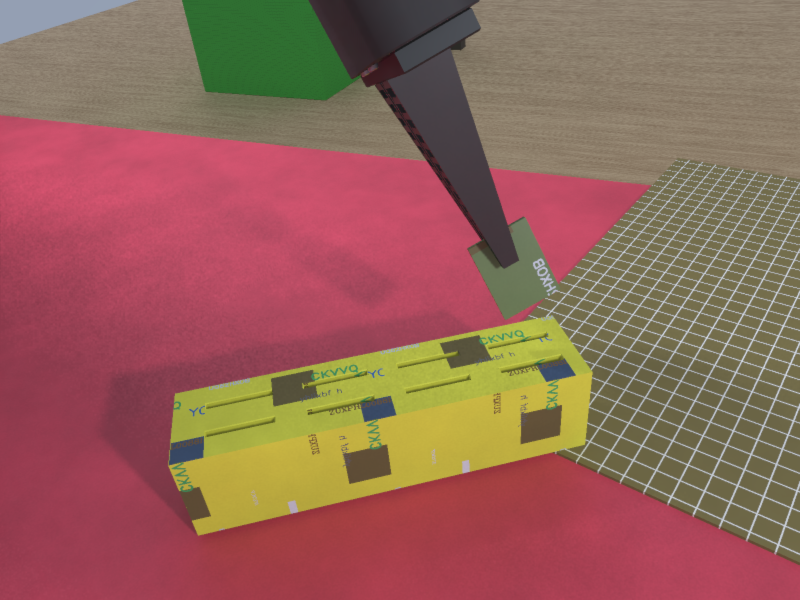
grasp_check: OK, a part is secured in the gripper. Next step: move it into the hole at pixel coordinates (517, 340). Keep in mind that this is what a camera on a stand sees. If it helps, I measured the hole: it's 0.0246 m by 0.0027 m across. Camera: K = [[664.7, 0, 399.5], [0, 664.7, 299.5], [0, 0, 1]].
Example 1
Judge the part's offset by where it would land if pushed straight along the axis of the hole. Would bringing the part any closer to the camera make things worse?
No
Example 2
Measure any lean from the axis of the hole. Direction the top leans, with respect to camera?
Away from the camera.
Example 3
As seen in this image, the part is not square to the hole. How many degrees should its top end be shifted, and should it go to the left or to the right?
26 degrees, to the right
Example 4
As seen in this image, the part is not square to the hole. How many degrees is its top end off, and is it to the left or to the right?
26 degrees, to the left
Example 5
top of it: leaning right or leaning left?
left
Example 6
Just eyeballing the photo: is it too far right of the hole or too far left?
It's too far right.
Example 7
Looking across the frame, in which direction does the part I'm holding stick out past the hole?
To the right.
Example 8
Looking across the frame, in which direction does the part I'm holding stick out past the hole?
To the right.
